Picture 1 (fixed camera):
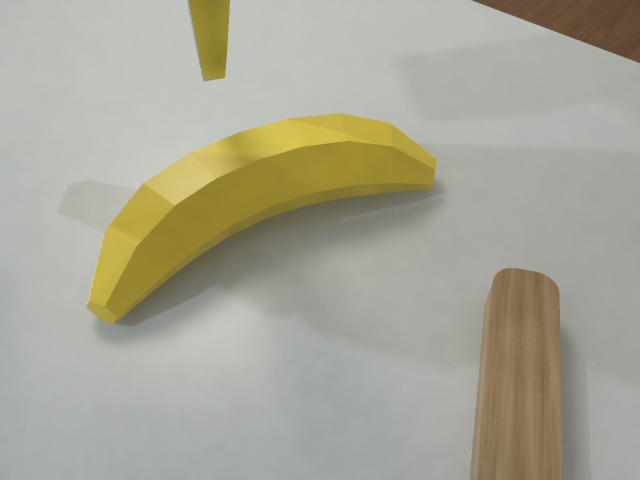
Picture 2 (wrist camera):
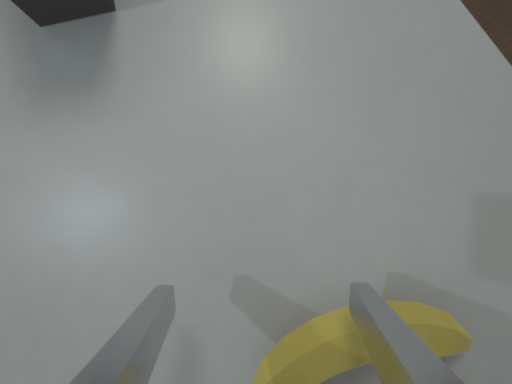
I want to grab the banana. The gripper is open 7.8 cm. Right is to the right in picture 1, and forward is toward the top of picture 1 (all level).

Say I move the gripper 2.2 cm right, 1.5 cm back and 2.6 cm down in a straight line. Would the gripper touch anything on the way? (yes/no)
yes
